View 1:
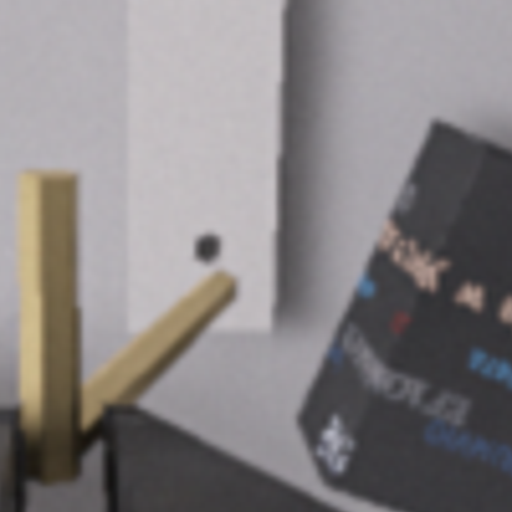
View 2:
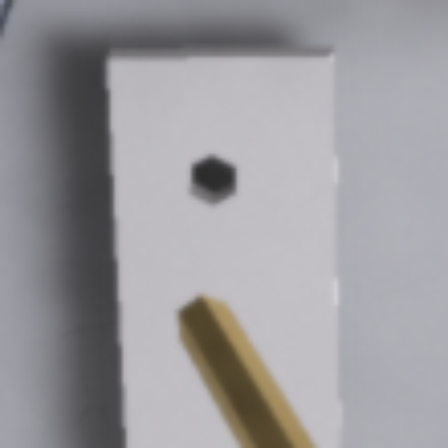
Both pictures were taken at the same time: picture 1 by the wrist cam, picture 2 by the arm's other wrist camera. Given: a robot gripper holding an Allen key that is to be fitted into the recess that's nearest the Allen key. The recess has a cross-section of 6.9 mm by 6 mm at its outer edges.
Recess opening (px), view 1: (209, 249)
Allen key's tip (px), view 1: (221, 286)
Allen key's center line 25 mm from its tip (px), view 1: (184, 321)
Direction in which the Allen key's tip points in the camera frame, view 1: [0.23, -0.25, 0.94]
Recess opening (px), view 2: (212, 180)
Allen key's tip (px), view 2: (202, 319)
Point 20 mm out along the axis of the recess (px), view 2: (202, 241)
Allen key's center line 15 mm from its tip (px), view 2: (237, 379)
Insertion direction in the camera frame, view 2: [0.02, -0.31, 0.95]
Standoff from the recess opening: 37.4 mm
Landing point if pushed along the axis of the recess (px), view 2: (220, 195)
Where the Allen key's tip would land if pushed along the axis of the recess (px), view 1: (204, 238)
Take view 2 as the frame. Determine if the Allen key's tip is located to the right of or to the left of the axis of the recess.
Right
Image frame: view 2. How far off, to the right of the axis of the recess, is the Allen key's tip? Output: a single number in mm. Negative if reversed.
1.3
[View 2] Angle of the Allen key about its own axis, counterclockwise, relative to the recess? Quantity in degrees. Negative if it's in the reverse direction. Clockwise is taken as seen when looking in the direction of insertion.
1
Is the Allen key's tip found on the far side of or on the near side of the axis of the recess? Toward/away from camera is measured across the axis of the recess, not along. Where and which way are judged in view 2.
Far side
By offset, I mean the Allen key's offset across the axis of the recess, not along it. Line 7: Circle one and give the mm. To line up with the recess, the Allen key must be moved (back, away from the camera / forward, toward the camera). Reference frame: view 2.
Forward, toward the camera, 1.8 mm
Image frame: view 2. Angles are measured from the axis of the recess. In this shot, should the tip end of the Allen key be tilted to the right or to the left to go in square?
It should be tilted to the right.
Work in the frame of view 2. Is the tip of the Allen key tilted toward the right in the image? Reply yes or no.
no
